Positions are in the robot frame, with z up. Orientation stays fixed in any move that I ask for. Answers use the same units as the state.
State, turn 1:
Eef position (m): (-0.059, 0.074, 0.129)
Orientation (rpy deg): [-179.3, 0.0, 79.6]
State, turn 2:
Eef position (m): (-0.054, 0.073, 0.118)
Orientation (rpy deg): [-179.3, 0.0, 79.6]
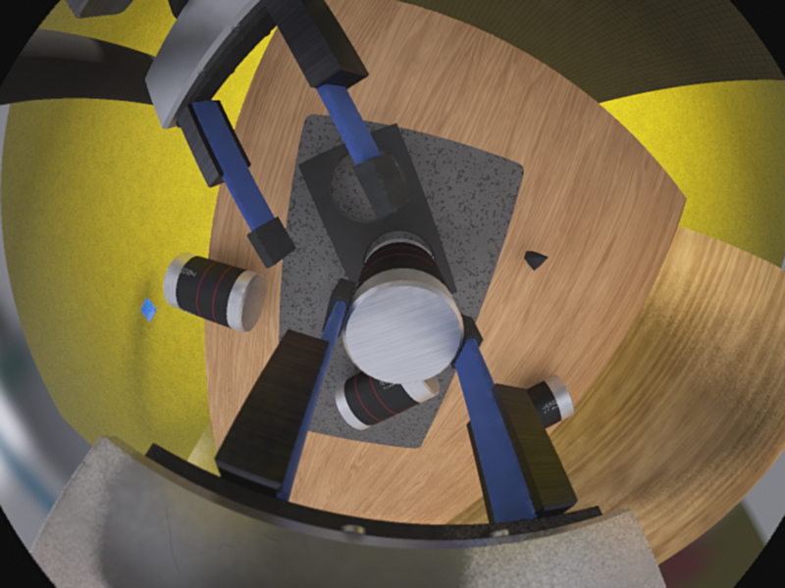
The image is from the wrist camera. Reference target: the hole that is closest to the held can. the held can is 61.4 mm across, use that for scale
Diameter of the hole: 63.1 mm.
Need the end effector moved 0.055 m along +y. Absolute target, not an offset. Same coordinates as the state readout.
(-0.054, 0.128, 0.118)

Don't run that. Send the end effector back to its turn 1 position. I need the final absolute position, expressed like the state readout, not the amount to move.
(-0.059, 0.074, 0.129)
